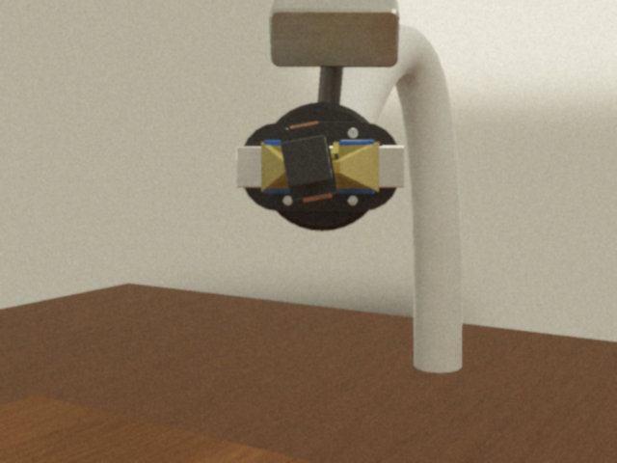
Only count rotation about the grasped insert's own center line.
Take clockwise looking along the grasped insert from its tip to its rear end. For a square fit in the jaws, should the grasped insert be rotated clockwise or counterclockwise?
Clockwise
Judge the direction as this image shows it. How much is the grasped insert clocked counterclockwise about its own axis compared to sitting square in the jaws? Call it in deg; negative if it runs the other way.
+10
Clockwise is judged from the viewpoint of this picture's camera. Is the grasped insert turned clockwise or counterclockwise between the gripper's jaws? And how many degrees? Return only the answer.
Counterclockwise, 10°
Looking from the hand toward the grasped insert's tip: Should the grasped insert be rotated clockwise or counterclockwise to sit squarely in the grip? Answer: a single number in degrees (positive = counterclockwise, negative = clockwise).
+10
